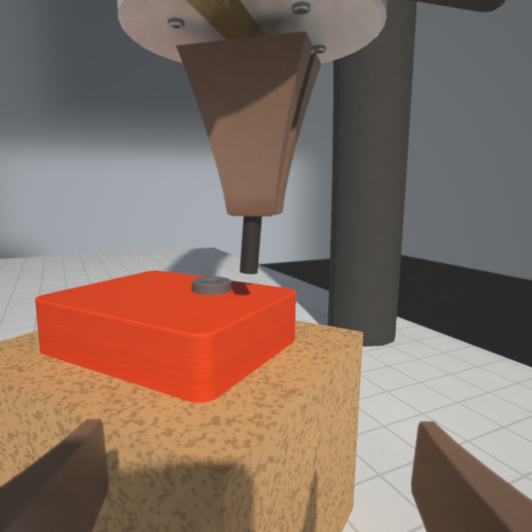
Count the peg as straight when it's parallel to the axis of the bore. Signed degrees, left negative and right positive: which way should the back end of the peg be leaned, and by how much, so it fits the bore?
-4°

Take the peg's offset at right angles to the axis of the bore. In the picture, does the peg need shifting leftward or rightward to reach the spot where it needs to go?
It needs shifting leftward.

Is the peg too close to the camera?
Yes.

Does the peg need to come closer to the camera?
No.
